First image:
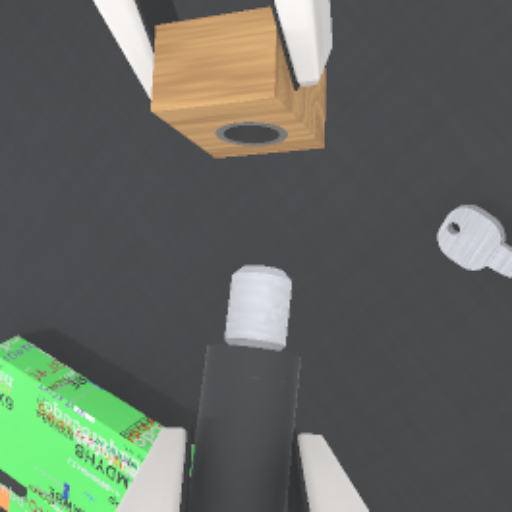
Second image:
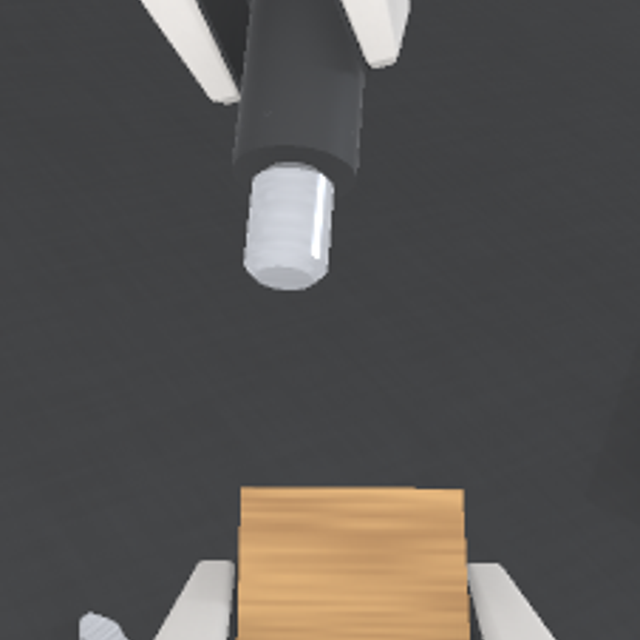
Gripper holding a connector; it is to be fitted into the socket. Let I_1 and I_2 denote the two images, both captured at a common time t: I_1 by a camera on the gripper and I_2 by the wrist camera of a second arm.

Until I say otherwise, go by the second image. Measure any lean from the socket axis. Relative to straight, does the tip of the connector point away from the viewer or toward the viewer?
away

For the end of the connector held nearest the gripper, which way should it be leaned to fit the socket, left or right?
left

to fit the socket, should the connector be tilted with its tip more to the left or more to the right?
right

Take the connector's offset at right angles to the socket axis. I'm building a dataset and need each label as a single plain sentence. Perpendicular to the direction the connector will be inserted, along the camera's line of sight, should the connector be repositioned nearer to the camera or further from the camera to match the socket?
It should be repositioned further from the camera.

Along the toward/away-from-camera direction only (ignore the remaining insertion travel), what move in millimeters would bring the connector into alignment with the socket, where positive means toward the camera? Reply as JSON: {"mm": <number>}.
{"mm": -9.1}

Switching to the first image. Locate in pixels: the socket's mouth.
[251, 134]

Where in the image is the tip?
[263, 270]

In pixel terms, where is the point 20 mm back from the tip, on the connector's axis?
[249, 388]

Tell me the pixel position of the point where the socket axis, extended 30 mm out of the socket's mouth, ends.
[246, 291]

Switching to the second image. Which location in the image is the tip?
[284, 278]

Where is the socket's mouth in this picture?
[338, 528]

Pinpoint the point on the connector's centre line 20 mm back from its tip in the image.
[298, 133]

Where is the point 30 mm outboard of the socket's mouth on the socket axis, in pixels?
[336, 294]

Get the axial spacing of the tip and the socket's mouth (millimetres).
28.0

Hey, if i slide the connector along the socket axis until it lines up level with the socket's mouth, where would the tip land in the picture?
[281, 507]

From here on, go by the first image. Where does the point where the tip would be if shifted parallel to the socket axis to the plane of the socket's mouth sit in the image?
[267, 115]
